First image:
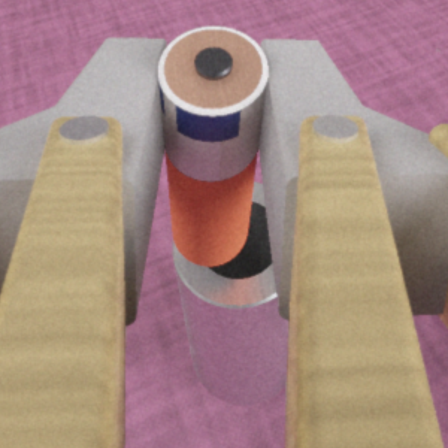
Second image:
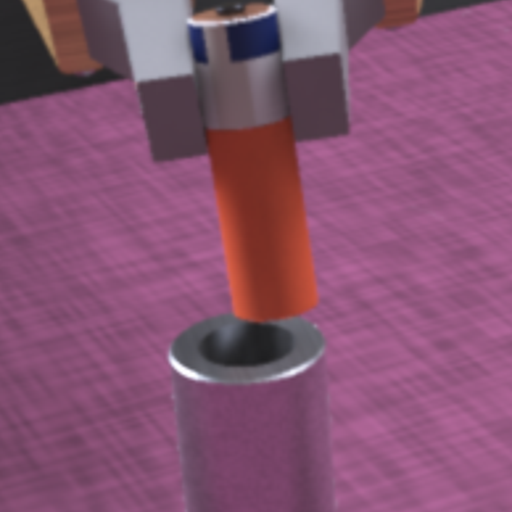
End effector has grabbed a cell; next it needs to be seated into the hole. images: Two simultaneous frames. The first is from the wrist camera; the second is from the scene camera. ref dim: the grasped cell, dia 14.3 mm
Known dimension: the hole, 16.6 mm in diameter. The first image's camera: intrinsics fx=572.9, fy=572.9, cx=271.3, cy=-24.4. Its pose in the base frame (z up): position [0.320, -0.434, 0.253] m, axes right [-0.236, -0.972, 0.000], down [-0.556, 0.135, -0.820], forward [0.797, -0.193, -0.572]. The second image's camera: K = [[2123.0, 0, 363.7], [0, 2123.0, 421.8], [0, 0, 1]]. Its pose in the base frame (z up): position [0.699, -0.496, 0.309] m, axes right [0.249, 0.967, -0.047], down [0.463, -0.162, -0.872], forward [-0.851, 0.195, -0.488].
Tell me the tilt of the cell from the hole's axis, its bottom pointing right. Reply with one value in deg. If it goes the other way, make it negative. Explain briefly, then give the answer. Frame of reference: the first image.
Bottom at (210, 227)
50 mm back along its center line: (213, 66)
If it were straight, that would be at (188, 24)
The difference has a component of 22.6 px right
At about 7.46 px/mm, that's 22.6 / 7.46 = 3.0 mm
Its tail end leans asin(3.0 / 50) = 3° that way, so its bottom points left
Answer: -3
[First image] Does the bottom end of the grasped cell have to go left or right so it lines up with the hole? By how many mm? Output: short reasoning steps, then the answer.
Bottom at (210, 227), hole at (239, 237)
Gap along the axis ≈ 5.7 mm
Pushed straight in, it lands at (212, 244)
Its miss has a component of 28.2 px left
Scale that way ≈ 5.12 px/mm
Offset = 28.2 / 5.12 = 5.5 mm
Answer: right, 5.5 mm
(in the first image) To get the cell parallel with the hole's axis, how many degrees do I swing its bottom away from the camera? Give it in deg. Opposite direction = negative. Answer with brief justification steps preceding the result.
If it were straight, the cell would be seen about 32° from end-on
It's seen about 23° from end-on
Its tail end leans 32 - 23 = 9° towards the camera, so its bottom points away from the camera
Answer: -9
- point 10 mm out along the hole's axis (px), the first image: (238, 207)
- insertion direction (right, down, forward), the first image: [0.00, 0.82, 0.57]
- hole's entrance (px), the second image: (247, 344)
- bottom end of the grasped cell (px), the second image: (276, 308)
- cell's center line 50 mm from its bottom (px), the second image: (231, 12)
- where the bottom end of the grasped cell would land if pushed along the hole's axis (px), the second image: (279, 339)
